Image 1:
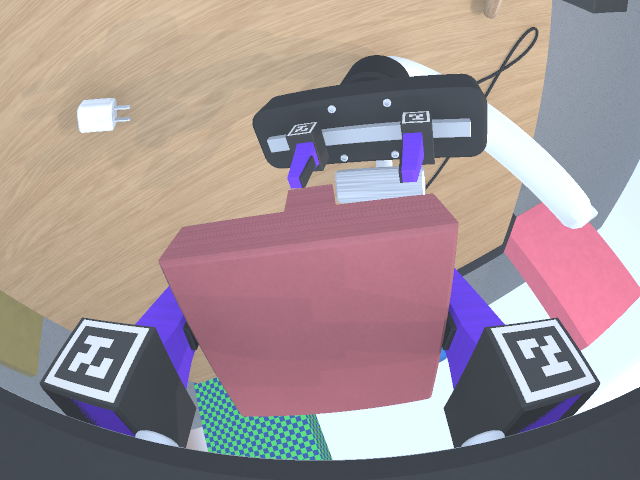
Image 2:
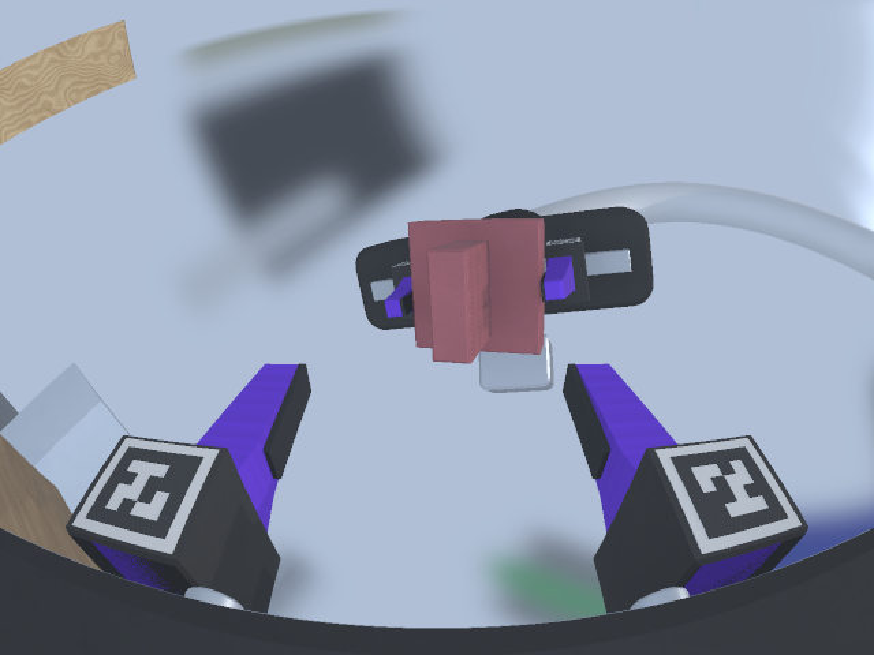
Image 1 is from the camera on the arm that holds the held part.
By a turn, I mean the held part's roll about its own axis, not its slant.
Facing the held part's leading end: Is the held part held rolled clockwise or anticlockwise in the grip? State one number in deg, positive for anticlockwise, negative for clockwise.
-8

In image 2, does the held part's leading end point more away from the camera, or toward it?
toward

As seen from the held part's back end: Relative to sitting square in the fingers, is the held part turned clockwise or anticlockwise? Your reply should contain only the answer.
anticlockwise

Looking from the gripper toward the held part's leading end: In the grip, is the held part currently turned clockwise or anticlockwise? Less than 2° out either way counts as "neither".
anticlockwise

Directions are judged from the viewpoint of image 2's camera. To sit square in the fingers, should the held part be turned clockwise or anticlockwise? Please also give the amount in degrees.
anticlockwise, 8°
